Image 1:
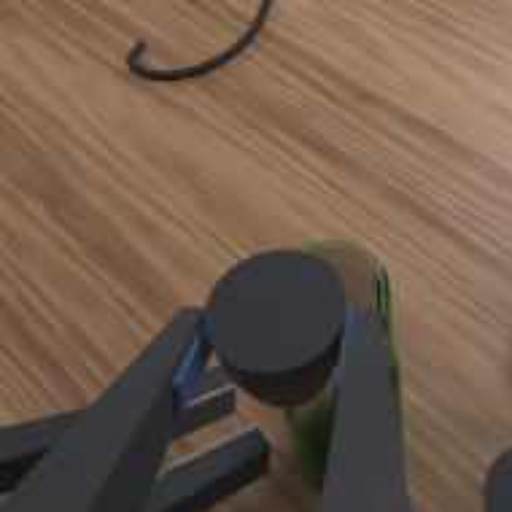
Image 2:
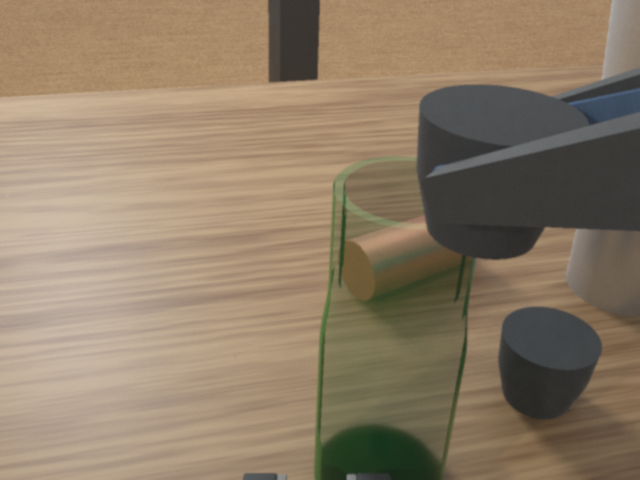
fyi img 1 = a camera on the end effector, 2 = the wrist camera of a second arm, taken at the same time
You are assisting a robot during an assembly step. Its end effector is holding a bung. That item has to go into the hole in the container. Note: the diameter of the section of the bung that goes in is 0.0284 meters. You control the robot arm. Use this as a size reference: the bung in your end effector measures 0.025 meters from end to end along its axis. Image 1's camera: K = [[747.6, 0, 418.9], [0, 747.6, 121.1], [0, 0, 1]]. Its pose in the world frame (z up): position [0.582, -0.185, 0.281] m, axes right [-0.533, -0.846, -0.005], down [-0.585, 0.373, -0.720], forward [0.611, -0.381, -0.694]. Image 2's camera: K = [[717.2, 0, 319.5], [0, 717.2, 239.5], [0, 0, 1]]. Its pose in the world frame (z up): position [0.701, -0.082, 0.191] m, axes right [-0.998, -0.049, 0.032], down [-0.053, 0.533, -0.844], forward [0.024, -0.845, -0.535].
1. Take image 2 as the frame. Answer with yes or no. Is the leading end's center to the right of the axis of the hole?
yes
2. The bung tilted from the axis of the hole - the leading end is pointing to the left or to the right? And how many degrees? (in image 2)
0 deg
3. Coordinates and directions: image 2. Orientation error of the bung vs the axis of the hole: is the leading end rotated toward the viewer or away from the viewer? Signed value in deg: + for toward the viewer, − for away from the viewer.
1
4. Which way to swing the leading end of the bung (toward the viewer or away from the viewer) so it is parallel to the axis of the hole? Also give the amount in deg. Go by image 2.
1 deg away
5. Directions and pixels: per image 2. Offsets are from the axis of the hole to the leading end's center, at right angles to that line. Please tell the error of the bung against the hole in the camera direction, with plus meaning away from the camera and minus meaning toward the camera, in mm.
-14 mm
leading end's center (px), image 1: (288, 364)
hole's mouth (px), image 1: (324, 292)
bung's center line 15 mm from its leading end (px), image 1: (281, 330)
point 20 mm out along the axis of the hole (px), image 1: (316, 245)
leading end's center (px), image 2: (480, 230)
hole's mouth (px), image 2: (409, 189)
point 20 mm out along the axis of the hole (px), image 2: (419, 102)
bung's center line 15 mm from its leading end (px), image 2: (493, 161)
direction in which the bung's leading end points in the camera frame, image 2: [-0.04, 0.85, 0.52]
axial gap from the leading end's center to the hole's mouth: 0.0 cm
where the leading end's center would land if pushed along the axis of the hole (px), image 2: (480, 231)
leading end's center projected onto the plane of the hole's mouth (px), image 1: (288, 364)
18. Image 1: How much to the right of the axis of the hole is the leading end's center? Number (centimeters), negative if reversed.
-1.2
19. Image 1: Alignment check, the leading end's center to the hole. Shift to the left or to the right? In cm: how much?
1.2 cm right
